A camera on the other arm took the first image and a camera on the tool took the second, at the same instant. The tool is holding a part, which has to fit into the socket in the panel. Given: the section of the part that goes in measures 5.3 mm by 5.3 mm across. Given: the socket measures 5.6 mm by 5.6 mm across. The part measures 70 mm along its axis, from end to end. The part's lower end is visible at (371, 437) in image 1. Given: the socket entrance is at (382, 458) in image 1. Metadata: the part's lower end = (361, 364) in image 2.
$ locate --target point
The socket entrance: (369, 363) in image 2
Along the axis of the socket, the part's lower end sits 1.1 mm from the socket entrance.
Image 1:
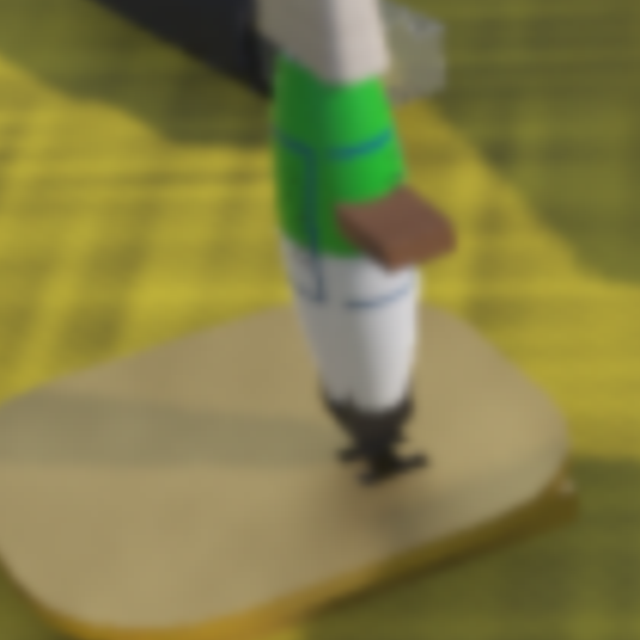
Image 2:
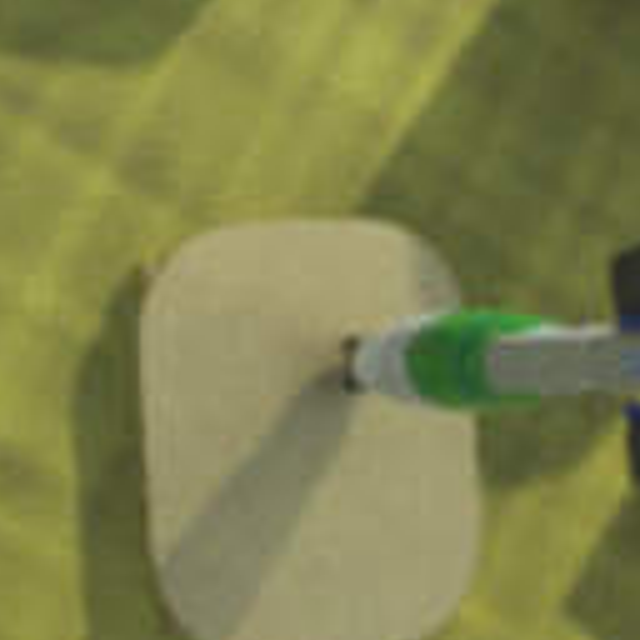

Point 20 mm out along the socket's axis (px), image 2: (474, 354)
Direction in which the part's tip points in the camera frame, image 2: [-0.27, 0.01, 0.96]

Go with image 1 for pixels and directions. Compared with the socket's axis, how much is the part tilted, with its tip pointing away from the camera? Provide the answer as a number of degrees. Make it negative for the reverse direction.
+0.7
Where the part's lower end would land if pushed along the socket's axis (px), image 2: (356, 364)
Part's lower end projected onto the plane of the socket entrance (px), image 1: (372, 449)
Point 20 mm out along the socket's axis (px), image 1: (361, 228)
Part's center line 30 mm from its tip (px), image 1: (327, 85)

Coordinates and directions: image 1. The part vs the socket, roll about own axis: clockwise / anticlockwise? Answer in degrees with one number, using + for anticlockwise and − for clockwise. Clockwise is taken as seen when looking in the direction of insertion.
+0.9

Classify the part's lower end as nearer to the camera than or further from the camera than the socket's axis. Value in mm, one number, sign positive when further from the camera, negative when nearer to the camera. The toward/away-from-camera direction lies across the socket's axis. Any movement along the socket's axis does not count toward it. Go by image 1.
+1.4

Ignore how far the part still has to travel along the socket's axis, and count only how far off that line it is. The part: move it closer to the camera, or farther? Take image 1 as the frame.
Closer

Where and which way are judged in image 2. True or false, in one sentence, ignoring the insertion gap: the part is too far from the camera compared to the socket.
False, it is not too far from the camera.

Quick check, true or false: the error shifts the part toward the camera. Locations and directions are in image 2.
True
